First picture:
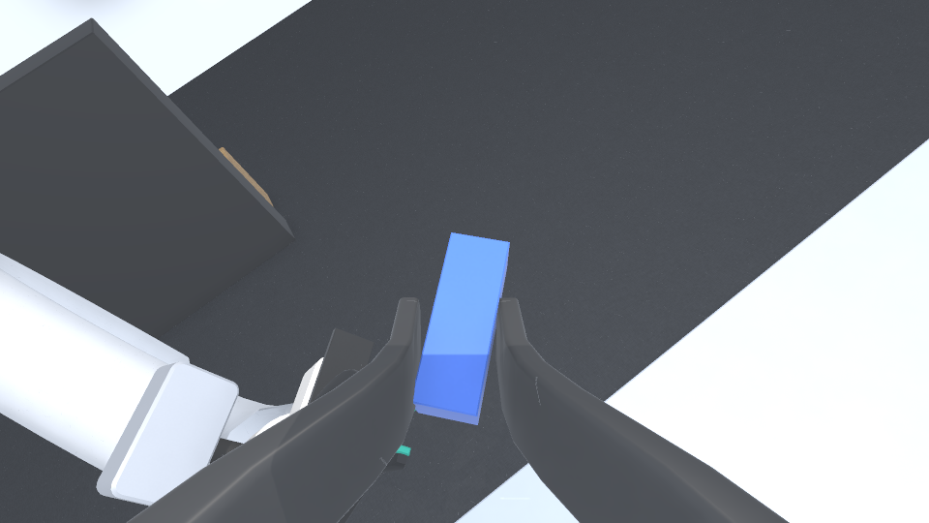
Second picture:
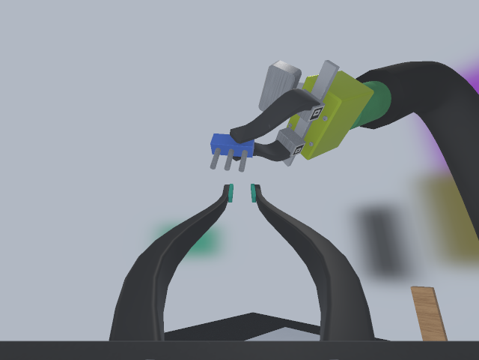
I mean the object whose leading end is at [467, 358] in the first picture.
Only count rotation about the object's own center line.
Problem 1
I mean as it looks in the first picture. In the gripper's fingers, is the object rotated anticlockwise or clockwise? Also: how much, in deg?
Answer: 12 degrees clockwise

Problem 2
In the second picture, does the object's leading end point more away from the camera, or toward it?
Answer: toward

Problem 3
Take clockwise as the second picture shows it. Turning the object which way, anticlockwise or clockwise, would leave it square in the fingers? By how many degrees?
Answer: 12 degrees clockwise

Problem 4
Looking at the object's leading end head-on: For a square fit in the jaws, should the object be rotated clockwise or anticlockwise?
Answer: clockwise

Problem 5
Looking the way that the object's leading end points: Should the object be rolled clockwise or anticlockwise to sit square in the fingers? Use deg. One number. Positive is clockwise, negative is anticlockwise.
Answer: -12
